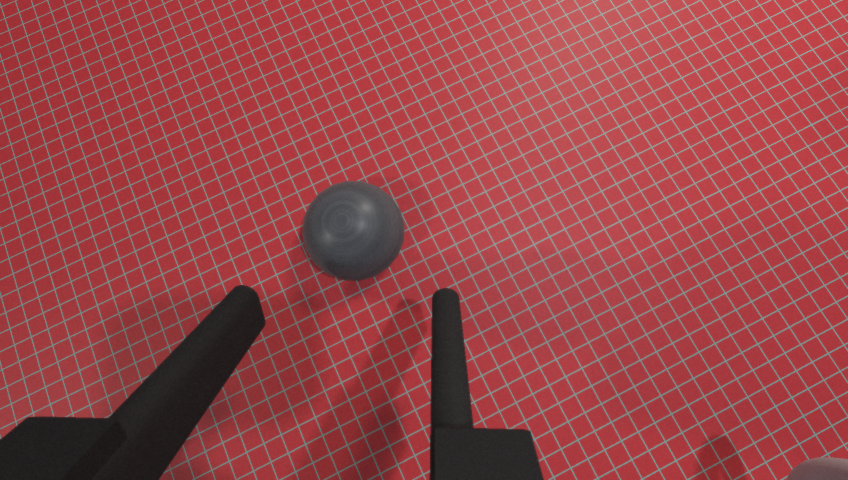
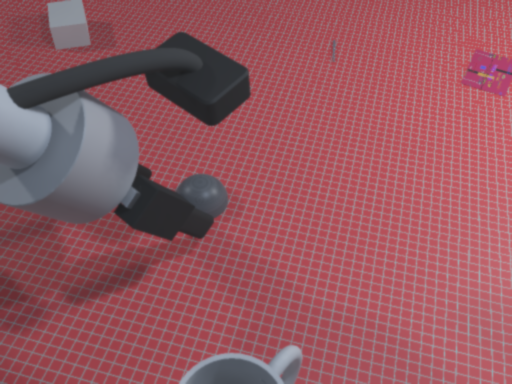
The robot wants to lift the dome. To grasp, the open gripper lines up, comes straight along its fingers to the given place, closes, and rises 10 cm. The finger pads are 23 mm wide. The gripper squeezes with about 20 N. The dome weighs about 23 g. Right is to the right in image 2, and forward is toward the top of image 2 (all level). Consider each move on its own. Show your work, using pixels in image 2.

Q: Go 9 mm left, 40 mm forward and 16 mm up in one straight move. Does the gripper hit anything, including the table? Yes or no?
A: Path of the gripper's tip: [173, 202] to [166, 158]
Height above the table: 34 mm to 50 mm
Nothing is in the way.
Answer: No

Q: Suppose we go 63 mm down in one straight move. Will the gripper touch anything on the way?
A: Path of the gripper's tip: [173, 202] to [178, 244]
Height above the table: 34 mm to -29 mm
After 28 mm, a finger hits the table at [199, 256].
Answer: Yes.
